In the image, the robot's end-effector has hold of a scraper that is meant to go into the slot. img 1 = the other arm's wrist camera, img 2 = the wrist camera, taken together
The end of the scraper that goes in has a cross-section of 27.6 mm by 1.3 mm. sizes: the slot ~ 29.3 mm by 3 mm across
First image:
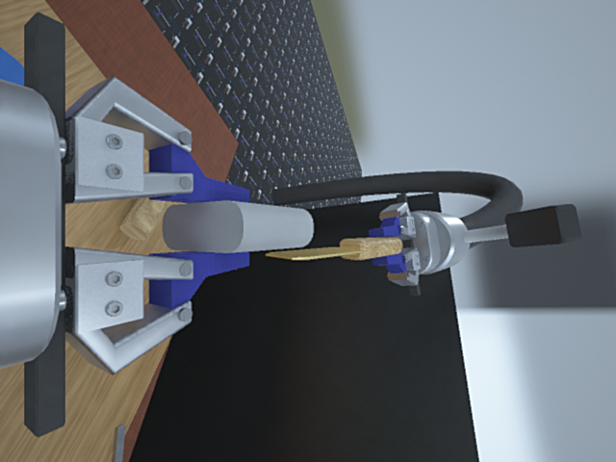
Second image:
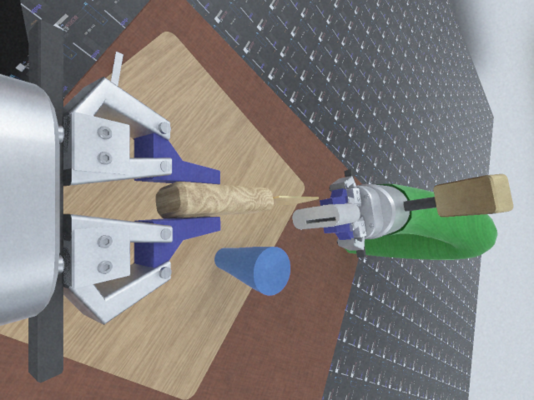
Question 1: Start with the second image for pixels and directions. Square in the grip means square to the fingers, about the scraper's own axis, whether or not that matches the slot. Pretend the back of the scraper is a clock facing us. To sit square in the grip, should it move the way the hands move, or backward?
It should move the way the hands move, 11°.
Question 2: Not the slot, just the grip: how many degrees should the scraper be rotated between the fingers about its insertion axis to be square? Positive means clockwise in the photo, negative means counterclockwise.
11°
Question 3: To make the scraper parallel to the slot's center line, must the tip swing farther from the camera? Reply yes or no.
no
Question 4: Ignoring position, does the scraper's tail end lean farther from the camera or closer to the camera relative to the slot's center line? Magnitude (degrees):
closer, 7°
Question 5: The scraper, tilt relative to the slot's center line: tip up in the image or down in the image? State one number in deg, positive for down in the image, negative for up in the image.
0
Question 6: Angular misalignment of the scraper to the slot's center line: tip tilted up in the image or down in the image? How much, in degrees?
0°
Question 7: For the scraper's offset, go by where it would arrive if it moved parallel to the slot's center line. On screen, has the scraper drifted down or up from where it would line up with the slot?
Up
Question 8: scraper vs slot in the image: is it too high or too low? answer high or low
high
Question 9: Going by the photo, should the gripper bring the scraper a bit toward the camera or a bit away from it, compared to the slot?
A bit toward the camera, 7 mm.
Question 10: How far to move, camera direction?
7 mm toward the camera.
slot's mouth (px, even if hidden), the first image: (282, 221)
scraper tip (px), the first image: (278, 256)
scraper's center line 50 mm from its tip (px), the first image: (331, 251)
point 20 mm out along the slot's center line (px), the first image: (303, 222)
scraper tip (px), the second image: (307, 201)
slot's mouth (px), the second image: (319, 220)
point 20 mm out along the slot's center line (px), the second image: (308, 222)
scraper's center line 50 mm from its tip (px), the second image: (279, 201)
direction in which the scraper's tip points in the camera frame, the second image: [0.55, 0.01, 0.83]
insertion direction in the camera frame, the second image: [0.65, -0.01, 0.76]
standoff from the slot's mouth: 5 mm
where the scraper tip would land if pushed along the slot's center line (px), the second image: (310, 201)
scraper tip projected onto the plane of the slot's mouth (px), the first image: (272, 257)
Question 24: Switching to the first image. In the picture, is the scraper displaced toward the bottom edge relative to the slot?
Yes
